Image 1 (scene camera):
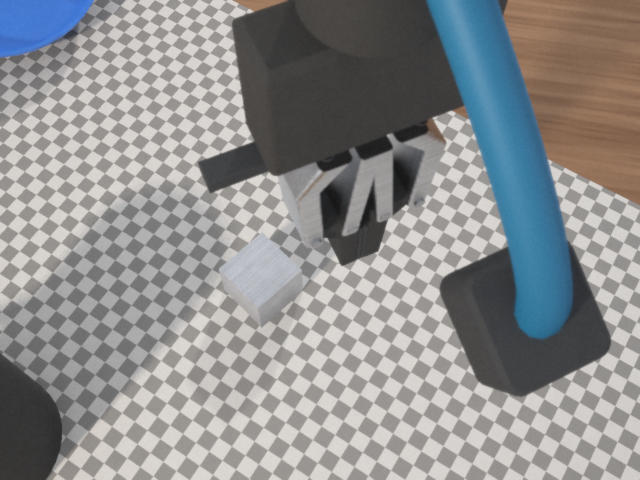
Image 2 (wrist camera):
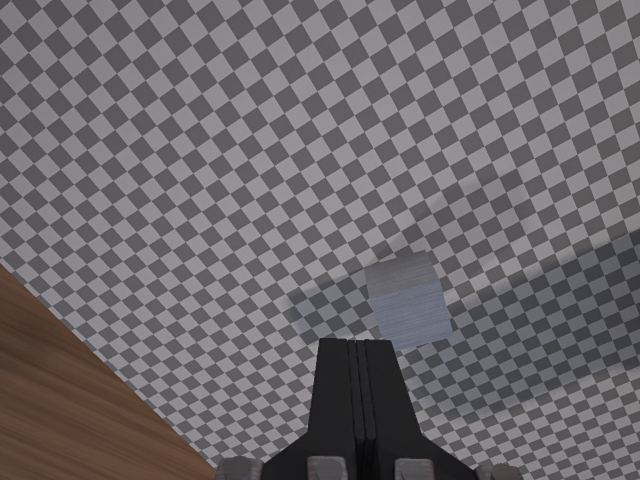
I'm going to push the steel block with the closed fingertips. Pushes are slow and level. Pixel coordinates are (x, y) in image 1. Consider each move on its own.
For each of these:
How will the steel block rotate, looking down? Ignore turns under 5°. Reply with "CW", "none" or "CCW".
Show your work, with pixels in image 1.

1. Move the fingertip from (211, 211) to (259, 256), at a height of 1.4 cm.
Center of mass: (262, 280)
Looking along the push, its line passes 1.0 cm left of the center of mass.
Pushing on the left turns it clockwise.
Answer: CW

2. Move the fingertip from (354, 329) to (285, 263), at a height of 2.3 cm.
Center of mass: (262, 280)
Looking along the push, its line passes 1.4 cm right of the center of mass.
Pushing on the right turns it counterclockwise.
Answer: CCW

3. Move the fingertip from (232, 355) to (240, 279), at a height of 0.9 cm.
Center of mass: (262, 280)
Looking along the push, its line passes 1.3 cm left of the center of mass.
Pushing on the left turns it clockwise.
Answer: CW

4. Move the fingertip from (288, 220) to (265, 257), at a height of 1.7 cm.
Center of mass: (262, 280)
Looking along the push, its line passes 0.5 cm right of the center of mass.
Pushing on the right turns it counterclockwise.
Answer: CCW

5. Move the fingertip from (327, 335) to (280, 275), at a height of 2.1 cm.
Center of mass: (262, 280)
Looking along the push, its line passes 0.9 cm right of the center of mass.
Pushing on the right turns it counterclockwise.
Answer: CCW

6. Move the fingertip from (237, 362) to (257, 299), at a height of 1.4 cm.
Center of mass: (262, 280)
Looking along the push, its line passes 0.1 cm right of the center of mass.
The fingertip meets that side 31° from head-on, so it slides along it, and the force ends up right of the center of mass.
That turns it counterclockwise.
Answer: CCW
